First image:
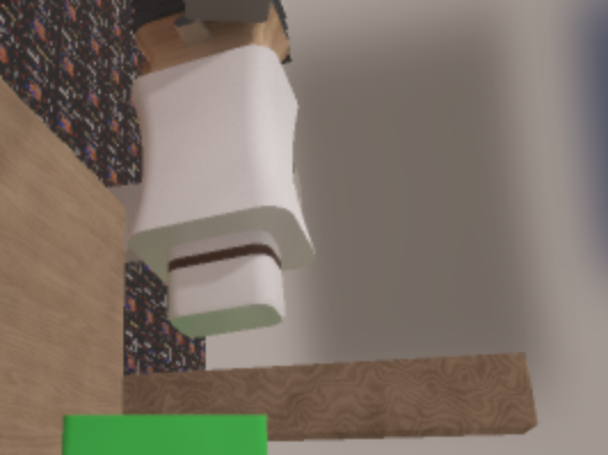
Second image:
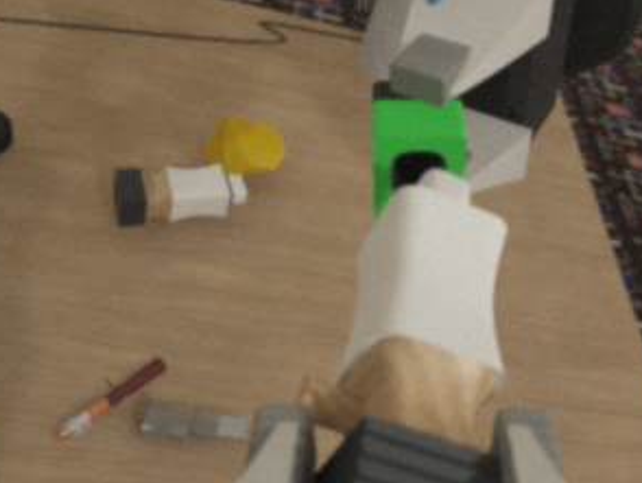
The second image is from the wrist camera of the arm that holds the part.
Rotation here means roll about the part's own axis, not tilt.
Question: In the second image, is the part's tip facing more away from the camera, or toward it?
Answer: Away

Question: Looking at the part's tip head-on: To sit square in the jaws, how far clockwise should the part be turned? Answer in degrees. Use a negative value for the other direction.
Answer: 23

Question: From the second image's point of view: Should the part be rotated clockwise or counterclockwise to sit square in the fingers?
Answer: Counterclockwise
